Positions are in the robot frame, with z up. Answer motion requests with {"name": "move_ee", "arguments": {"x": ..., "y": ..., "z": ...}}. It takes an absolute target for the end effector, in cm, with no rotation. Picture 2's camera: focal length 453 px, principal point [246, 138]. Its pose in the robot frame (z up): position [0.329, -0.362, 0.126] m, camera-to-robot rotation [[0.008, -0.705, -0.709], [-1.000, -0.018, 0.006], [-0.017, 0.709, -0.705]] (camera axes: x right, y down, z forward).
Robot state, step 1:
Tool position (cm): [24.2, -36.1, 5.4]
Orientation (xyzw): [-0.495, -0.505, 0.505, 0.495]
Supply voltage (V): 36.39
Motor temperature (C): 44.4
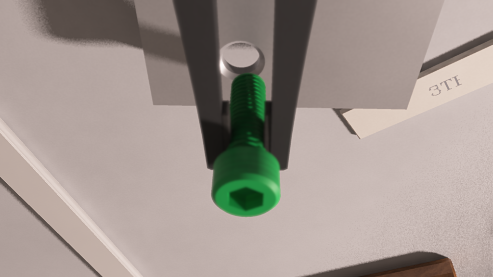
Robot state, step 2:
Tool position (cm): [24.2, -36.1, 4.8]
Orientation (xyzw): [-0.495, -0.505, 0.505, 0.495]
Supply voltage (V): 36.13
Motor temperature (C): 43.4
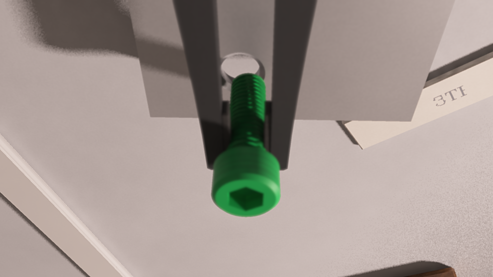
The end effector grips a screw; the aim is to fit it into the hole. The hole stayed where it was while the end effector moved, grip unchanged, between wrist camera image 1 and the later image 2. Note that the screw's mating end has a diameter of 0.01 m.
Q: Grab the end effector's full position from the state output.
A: [24.2, -36.1, 4.8]

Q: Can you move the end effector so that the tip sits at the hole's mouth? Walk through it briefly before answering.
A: Now at [24.2, -36.1, 4.8]
Move by [0.2, 0.2, -0.3]
x: 24.2 + 0.2 = 24.4
y: -36.1 + 0.2 = -35.9
z: 4.8 - 0.3 = 4.5
Answer: {"name": "move_ee", "arguments": {"x": 24.4, "y": -35.9, "z": 4.5}}

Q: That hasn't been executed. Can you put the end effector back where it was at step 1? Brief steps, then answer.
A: Now at [24.2, -36.1, 4.8]
Move by [0.0, 0.0, 0.6]
x: 24.2 + 0.0 = 24.2
y: -36.1 + 0.0 = -36.1
z: 4.8 + 0.6 = 5.4
Answer: {"name": "move_ee", "arguments": {"x": 24.2, "y": -36.1, "z": 5.4}}
